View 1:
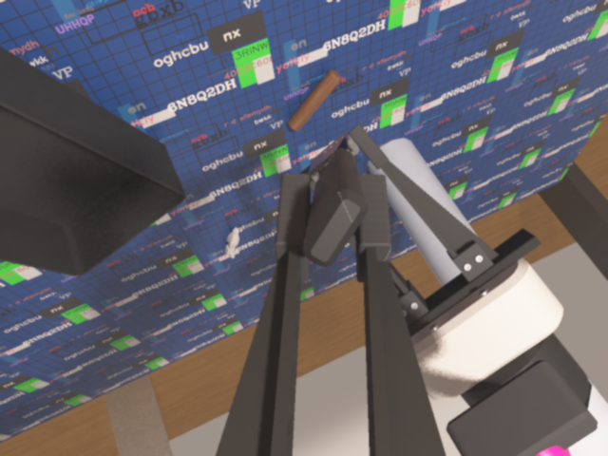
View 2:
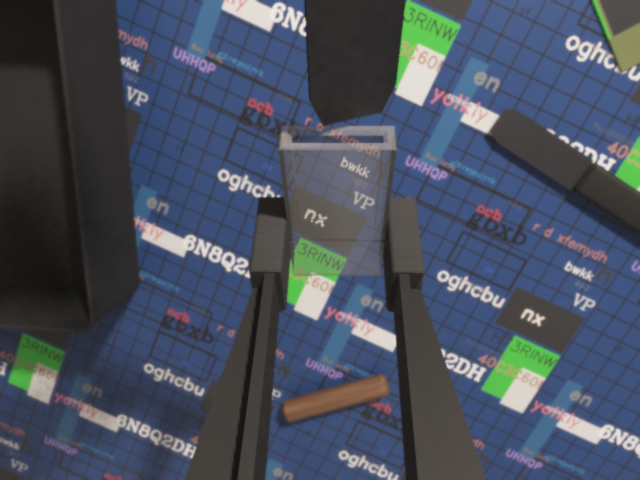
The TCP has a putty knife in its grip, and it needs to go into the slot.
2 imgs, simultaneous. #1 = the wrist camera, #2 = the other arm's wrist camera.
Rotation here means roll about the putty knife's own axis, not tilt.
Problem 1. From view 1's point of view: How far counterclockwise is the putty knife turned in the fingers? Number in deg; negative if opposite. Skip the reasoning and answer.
-31
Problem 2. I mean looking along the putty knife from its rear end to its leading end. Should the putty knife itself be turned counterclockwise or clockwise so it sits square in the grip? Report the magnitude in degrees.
31° counterclockwise
